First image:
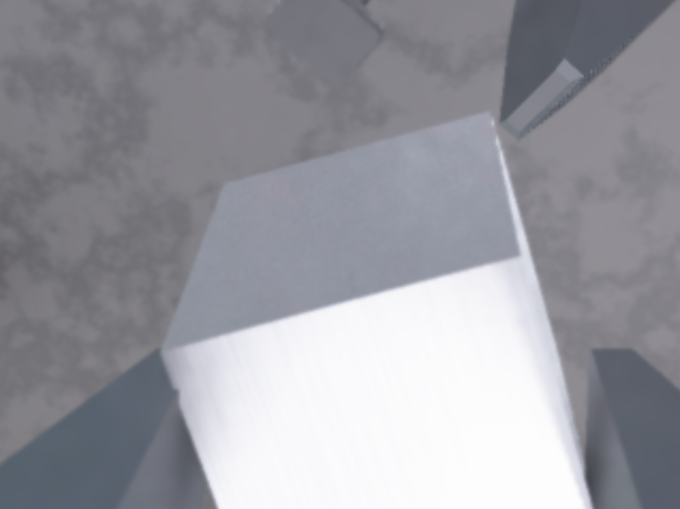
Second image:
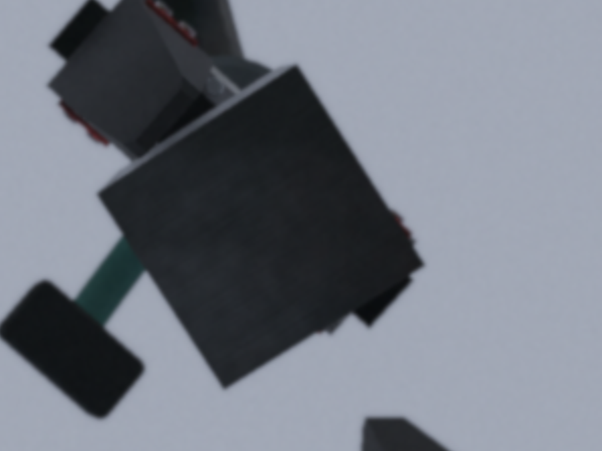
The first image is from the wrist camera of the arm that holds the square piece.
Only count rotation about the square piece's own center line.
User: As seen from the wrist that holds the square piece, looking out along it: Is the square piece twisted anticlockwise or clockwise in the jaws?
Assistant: Anticlockwise
